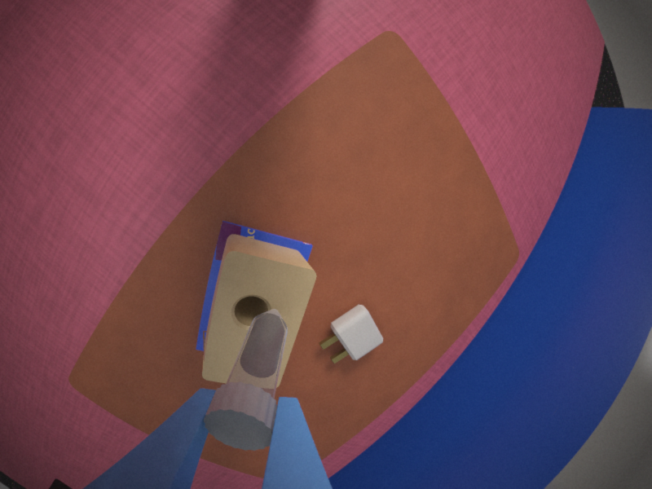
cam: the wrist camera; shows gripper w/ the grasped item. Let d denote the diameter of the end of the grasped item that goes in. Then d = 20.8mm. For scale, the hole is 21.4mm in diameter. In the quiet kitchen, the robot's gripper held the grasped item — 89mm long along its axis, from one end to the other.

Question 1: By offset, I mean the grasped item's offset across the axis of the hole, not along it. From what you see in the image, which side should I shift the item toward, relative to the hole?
The left
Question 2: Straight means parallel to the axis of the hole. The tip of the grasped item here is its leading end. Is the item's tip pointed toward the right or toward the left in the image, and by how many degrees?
Toward the right, 17.7°
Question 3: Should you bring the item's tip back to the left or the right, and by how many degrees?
The left, 17.7°
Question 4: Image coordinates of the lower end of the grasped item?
(274, 312)
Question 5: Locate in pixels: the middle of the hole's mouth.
(251, 313)
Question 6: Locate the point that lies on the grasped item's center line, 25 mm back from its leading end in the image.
(267, 335)
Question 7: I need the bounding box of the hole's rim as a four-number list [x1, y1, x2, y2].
[234, 297, 268, 327]
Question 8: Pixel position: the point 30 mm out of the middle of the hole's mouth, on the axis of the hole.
(256, 340)
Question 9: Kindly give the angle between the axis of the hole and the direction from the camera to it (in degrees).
29.0
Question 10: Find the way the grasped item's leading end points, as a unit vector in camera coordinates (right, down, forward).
[0.00, -0.27, 0.96]
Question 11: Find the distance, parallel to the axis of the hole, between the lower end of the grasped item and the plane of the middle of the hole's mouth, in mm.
3 mm
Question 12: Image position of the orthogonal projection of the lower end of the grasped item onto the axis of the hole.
(251, 315)
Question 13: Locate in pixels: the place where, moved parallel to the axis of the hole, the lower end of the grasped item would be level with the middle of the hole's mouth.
(273, 310)
